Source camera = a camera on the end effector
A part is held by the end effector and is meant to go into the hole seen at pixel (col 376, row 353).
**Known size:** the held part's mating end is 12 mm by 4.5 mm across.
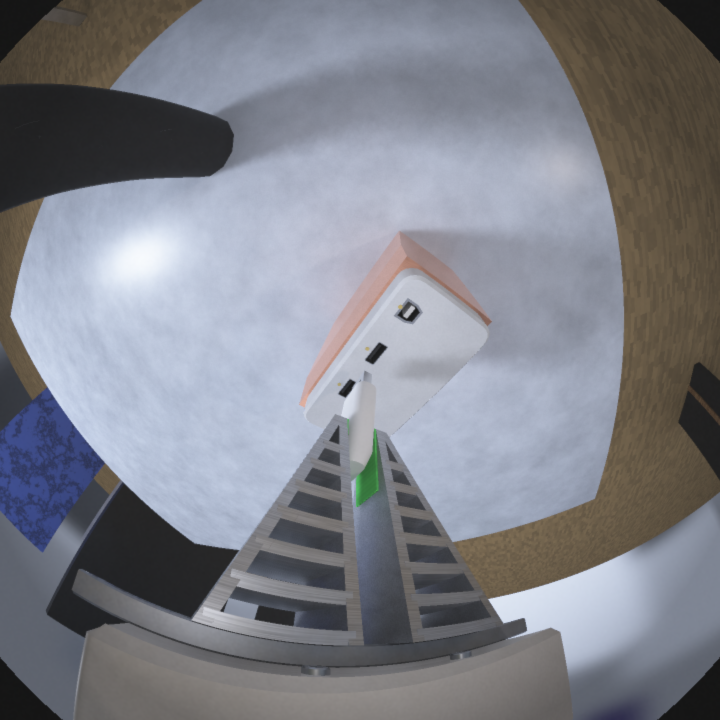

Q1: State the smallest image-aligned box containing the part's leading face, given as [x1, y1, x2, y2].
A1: [352, 370, 372, 391]
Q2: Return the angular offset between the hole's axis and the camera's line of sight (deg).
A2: 32
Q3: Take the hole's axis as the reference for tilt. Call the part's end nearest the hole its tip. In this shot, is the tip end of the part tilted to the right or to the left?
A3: It's tilted to the right.
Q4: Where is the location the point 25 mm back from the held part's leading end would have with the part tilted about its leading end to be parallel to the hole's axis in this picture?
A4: x=360, y=417
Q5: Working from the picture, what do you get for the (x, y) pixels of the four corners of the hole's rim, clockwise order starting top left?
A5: x=379, y=342, x=387, y=347, x=373, y=364, x=365, y=360
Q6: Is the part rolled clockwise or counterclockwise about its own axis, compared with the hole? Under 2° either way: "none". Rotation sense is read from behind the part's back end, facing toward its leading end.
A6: Counterclockwise
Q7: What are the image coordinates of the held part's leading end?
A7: x=362, y=381
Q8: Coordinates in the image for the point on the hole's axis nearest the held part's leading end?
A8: x=376, y=365
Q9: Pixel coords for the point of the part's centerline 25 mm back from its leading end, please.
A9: x=357, y=416
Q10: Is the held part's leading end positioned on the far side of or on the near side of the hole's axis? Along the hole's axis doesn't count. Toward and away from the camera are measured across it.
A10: Far side
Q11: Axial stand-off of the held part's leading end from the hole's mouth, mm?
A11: 10 mm
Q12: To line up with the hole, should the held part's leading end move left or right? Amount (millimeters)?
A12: 7 mm right
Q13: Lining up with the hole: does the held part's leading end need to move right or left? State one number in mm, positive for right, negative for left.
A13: 7
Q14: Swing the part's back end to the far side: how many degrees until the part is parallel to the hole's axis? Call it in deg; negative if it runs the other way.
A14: 2
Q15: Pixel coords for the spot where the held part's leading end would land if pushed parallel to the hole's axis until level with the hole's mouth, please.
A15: x=362, y=369
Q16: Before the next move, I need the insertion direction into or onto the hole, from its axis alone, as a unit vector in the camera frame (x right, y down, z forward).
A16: [0.03, -0.55, 0.83]
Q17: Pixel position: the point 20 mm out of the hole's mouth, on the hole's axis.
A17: x=376, y=378
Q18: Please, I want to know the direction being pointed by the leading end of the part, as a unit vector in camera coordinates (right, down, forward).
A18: [0.09, -0.52, 0.85]
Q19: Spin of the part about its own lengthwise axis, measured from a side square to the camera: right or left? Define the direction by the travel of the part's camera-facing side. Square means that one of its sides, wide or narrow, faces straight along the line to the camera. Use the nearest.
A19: Right
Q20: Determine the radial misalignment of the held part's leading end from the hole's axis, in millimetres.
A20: 11
